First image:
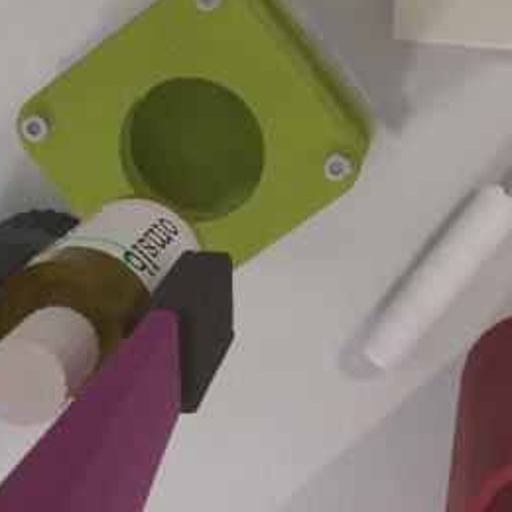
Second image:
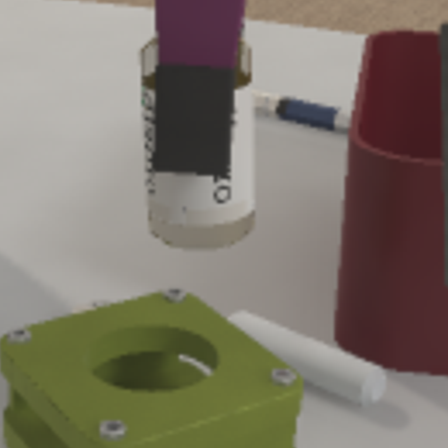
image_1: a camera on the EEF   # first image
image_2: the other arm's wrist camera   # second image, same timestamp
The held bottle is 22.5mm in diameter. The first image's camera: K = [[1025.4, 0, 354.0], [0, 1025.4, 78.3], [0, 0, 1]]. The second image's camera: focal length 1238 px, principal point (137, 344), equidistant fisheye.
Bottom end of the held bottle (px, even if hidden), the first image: (147, 253)
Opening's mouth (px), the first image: (191, 150)
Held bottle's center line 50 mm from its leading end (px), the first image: (35, 369)
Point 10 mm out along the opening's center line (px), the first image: (178, 163)
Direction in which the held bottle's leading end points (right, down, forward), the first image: [0.08, -0.13, 0.99]
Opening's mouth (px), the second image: (151, 357)
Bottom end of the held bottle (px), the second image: (201, 233)
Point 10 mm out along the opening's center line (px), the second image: (151, 317)
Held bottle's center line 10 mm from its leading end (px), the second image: (200, 189)
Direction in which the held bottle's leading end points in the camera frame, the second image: [0.05, 0.89, 0.46]
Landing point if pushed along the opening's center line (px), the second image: (198, 359)
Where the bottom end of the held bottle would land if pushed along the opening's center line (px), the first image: (193, 201)
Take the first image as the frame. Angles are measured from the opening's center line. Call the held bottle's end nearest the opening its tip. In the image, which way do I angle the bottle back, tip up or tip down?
Tip up
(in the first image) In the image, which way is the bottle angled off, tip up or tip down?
Tip down
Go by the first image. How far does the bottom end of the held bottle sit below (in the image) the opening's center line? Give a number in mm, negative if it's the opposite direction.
+10.6
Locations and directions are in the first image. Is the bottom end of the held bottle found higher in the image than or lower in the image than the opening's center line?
Lower
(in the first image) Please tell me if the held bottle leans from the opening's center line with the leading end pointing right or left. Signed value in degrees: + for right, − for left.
-1.2
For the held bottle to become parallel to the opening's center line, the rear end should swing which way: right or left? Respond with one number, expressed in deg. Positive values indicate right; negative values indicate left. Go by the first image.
-1.2
